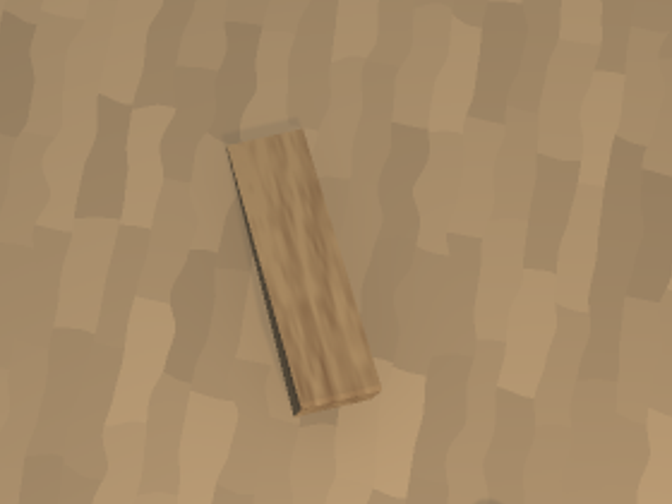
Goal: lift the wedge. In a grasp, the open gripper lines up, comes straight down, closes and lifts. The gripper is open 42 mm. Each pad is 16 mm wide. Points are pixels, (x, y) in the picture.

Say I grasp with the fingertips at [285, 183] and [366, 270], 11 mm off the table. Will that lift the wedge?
No.
